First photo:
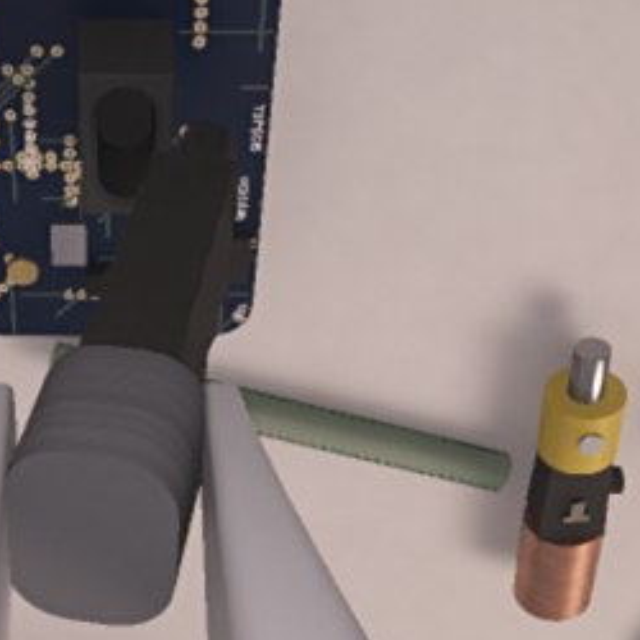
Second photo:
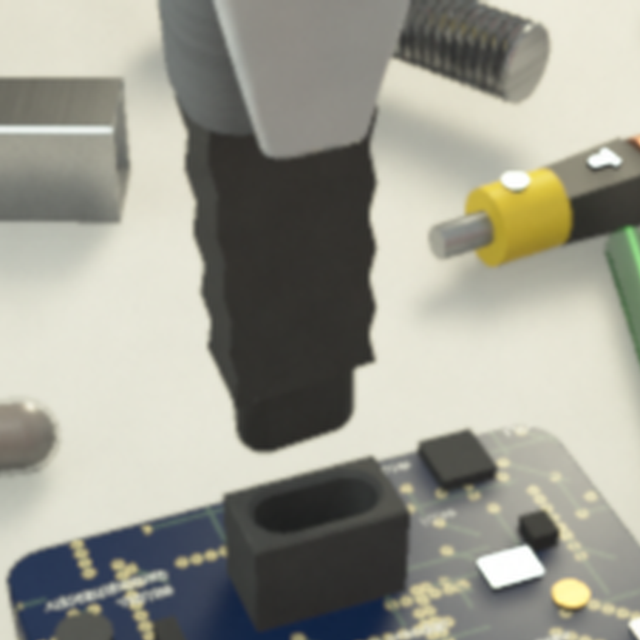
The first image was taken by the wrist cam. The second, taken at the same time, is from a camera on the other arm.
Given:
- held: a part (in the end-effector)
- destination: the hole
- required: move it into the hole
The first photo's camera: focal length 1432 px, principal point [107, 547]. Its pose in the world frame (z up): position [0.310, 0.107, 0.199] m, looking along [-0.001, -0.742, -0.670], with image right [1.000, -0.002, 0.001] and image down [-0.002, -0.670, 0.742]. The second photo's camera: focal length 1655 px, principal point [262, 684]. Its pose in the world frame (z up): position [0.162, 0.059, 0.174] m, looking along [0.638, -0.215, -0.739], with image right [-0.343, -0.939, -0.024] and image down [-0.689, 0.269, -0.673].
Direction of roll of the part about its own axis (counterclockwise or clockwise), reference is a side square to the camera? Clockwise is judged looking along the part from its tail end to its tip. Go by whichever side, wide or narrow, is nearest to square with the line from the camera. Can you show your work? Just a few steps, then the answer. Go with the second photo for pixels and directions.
Across its tip, its midline runs from [241, 440] to [349, 404]
Square to the camera, that would run from [237, 426] to [353, 418]
So it's rolled about 18° counterclockwise
=> Counterclockwise
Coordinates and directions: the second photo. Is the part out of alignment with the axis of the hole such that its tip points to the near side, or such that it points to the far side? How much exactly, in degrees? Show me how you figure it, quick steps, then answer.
If it were straight, the part would be seen about 51° from end-on
It's seen about 38° from end-on
Its tail end leans 51 - 38 = 13° to the near side, so its tip points to the far side
=> 13 deg to the far side
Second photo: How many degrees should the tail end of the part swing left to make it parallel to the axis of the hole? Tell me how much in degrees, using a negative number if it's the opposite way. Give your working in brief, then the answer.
Tip at [295, 422]
30 mm back along its center line: [285, 259]
If it were straight, that would be at [293, 220]
The difference has a component of 8.1 px left
At about 8.58 px/mm, that's 8.1 / 8.58 = 0.9 mm
Its tail end leans asin(0.9 / 30) = 2° that way, so its tip points right
=> -2
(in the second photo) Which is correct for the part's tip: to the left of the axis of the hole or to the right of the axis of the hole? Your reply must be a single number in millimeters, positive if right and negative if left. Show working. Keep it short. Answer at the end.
Tip at [295, 422], hole at [315, 500]
Gap along the axis ≈ 4.5 mm
Pushed straight in, it lands at [296, 449]
Its miss has a component of 19.6 px left
Scale that way ≈ 7.63 px/mm
Offset = 19.6 / 7.63 = 2.6 mm
=> -2.6
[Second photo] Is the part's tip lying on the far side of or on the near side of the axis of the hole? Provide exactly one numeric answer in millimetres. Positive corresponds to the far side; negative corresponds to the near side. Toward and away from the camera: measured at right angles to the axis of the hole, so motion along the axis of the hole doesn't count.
+10.3
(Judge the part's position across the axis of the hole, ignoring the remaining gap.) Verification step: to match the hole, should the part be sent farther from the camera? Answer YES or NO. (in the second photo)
NO
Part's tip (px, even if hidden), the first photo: [206, 175]
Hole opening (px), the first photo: [126, 148]
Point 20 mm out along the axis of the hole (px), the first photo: [127, 238]
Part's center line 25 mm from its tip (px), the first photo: [175, 272]
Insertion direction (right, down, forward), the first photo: [0.00, -0.74, 0.67]
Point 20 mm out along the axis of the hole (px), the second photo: [316, 374]
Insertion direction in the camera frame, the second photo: [0.02, 0.67, 0.74]
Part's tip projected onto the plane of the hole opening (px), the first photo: [205, 156]
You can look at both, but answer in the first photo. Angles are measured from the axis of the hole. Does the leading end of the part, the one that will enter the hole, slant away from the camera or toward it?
away
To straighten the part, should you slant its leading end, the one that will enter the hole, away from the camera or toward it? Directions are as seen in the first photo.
toward
